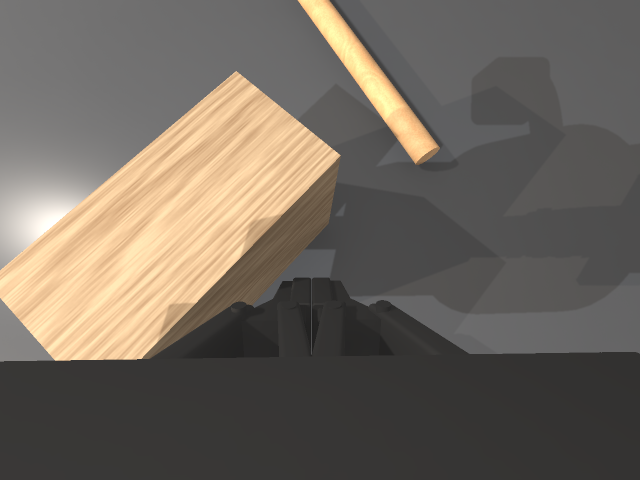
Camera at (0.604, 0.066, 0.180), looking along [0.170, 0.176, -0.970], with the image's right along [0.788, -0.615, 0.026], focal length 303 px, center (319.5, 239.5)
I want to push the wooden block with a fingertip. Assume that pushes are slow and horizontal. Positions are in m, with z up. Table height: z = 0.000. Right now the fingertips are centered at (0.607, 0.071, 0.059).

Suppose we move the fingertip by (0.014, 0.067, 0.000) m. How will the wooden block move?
It slides, and turns counterclockwise by about 30° (seen from above).

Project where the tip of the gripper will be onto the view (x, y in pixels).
(243, 157)

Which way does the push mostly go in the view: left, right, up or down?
up

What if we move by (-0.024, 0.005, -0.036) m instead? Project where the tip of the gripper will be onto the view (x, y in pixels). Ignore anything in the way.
(267, 326)

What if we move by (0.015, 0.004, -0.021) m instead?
(331, 276)
